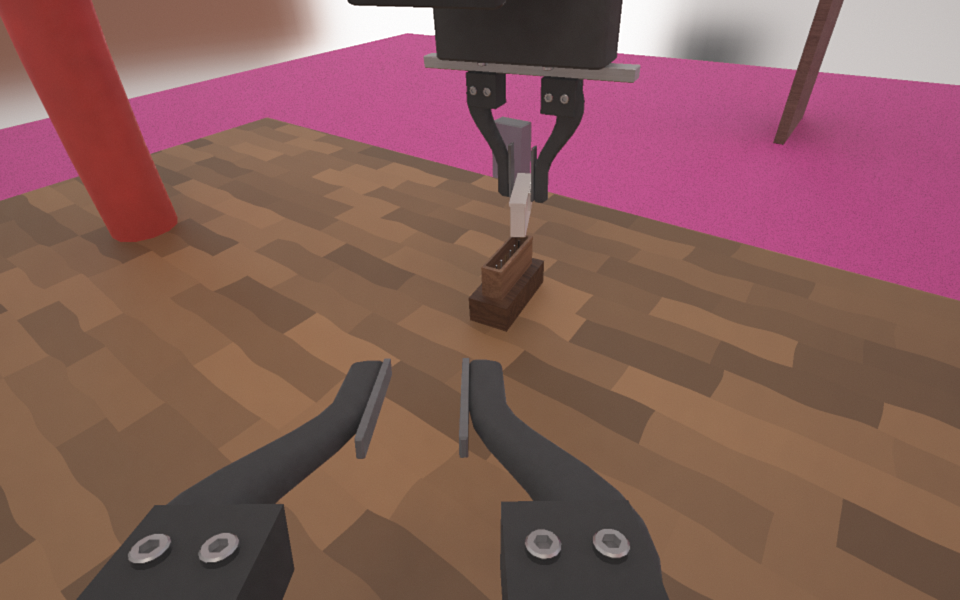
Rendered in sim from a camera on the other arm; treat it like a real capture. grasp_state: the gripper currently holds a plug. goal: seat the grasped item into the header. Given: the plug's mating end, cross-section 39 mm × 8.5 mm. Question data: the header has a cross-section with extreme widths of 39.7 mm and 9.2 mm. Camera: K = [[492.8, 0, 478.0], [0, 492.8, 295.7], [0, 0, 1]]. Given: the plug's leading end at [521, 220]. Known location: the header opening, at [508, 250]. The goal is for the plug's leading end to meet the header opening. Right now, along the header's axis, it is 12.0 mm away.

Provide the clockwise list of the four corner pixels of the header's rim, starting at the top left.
[515, 233], [529, 236], [499, 269], [485, 265]

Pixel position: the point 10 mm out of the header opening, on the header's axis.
[508, 235]

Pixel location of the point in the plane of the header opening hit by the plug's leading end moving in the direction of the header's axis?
[521, 238]

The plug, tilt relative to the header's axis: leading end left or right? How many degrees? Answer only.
1° right

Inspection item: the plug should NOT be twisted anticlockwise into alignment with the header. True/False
True

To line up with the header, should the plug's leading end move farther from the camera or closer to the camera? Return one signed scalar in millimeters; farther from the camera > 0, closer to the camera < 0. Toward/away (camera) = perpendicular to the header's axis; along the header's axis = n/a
-13.7

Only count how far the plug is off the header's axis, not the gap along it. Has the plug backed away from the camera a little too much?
Yes

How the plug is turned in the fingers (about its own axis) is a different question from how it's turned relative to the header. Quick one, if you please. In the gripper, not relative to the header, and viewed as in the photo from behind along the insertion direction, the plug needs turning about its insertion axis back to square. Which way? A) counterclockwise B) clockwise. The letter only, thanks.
B
